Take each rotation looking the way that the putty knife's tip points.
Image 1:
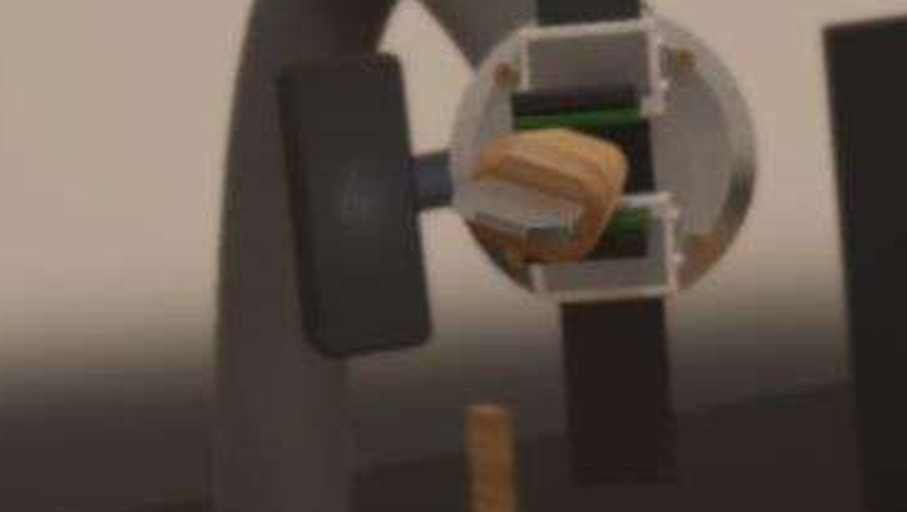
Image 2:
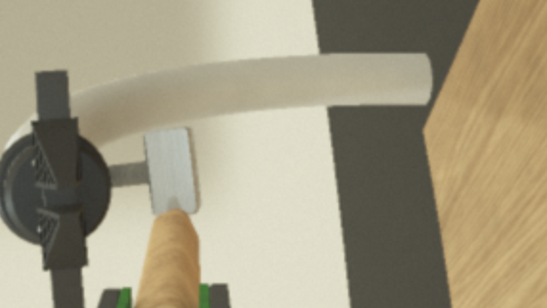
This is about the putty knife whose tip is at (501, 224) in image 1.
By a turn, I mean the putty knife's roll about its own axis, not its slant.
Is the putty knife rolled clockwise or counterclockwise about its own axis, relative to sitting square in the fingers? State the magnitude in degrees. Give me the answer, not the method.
22 degrees counterclockwise
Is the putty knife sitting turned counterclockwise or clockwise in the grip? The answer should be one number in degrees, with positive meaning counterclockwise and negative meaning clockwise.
22
